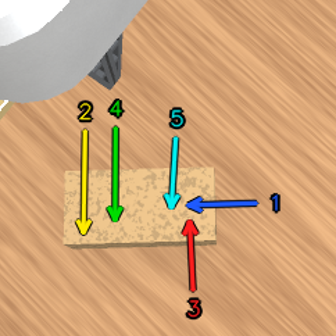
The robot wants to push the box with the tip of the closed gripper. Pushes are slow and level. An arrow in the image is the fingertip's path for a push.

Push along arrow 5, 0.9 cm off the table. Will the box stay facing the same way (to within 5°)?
No.
